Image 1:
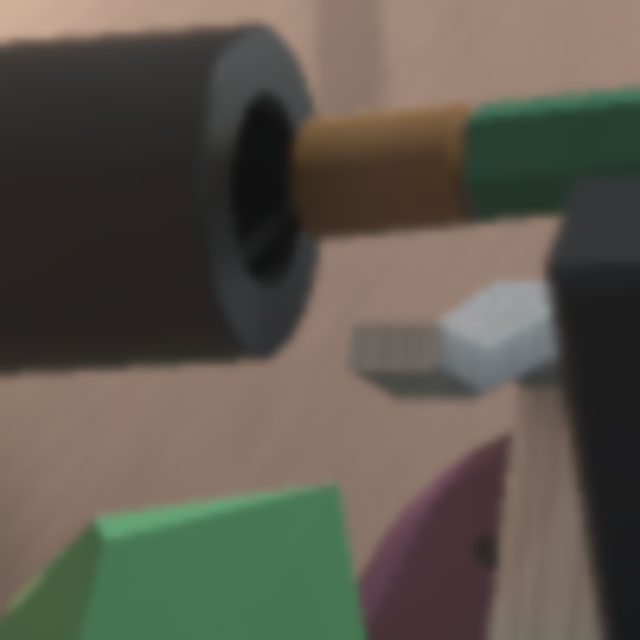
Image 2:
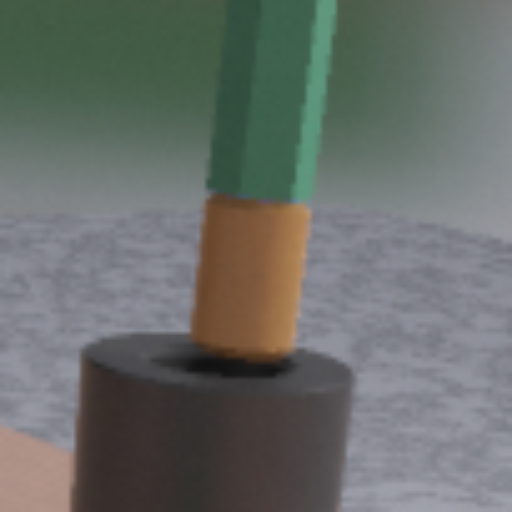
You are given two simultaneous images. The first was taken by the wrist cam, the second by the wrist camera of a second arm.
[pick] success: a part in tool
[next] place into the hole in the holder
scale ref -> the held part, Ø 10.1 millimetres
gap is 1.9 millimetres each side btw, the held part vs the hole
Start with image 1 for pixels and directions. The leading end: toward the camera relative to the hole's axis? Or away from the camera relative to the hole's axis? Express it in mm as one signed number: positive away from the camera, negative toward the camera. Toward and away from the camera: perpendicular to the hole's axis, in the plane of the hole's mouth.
4.0

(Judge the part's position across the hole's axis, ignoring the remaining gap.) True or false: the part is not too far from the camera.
False

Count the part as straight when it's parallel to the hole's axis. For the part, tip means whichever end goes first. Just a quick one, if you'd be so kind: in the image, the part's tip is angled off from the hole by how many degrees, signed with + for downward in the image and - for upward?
+2°

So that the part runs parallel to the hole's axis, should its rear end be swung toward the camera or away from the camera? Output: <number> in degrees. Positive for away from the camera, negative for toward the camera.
2

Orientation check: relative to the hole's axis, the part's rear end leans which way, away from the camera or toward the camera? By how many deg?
toward, 2 degrees
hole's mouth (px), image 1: (268, 189)
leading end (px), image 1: (305, 181)
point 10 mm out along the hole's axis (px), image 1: (388, 181)
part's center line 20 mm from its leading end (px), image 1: (541, 156)
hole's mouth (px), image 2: (218, 359)
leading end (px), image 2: (240, 352)
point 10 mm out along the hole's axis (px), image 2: (228, 258)
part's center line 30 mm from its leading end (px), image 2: (278, 30)
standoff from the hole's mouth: 1.7 mm
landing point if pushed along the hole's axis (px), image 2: (238, 368)
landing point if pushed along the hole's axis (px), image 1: (285, 182)

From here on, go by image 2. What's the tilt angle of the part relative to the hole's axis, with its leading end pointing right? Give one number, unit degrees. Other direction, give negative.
-1

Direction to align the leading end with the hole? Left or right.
left

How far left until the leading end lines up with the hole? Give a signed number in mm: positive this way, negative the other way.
2.0
